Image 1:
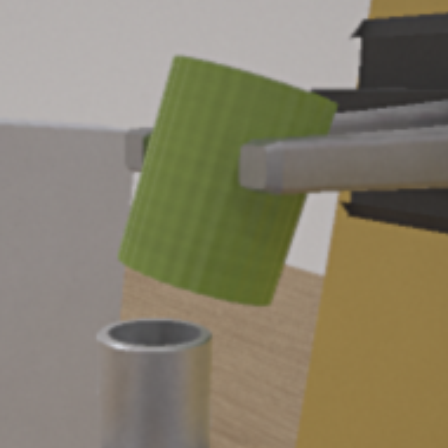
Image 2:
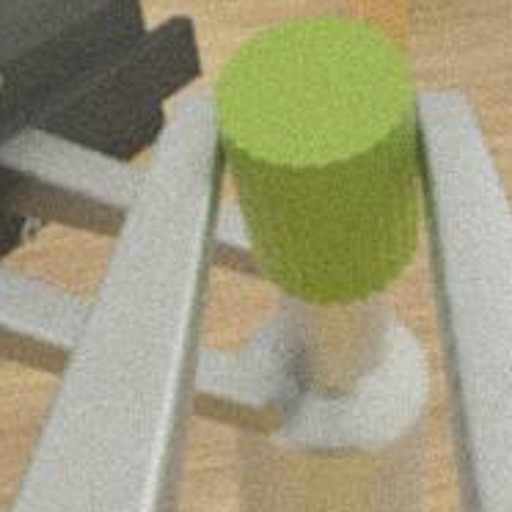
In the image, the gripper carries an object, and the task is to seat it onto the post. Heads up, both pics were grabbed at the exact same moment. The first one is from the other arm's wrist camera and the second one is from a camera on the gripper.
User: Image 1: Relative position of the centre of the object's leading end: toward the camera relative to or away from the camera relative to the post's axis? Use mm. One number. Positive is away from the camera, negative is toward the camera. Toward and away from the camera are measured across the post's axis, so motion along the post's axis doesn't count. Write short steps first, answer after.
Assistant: Image 1: leading end at (194, 279), post at (154, 332)
Image 2: leading end at (335, 226), post at (333, 232)
Let g be the gap along the axis, d the offset away from image 1's camera, and s the offset to the right in image 1
s ≈ 4.9 mm
In image 1 it looks 6.6 mm out along the axis: 0.96 g + 0.28 d - 0.01 s = 6.6
In image 2 it looks 0.2 mm across the axis (right is positive): 0.85 d - 0.53 s = 0.2
Solving: g = 6.0 mm, d = 3.3 mm
Final answer: 3.3
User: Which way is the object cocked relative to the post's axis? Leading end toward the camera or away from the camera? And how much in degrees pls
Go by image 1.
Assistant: Toward, 3°
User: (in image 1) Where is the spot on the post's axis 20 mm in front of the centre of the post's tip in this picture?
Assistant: (154, 166)
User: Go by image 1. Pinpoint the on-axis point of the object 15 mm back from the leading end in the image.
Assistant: (230, 160)
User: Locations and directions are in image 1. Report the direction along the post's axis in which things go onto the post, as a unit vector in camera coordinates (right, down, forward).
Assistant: [0.00, 0.95, 0.31]
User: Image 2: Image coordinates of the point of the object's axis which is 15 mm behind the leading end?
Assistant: (322, 145)
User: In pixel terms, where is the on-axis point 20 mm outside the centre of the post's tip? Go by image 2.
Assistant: (335, 96)
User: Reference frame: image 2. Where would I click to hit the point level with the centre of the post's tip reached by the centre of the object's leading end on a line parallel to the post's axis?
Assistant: (335, 266)
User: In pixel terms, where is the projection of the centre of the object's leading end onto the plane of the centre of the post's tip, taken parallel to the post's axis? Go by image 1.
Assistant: (193, 325)
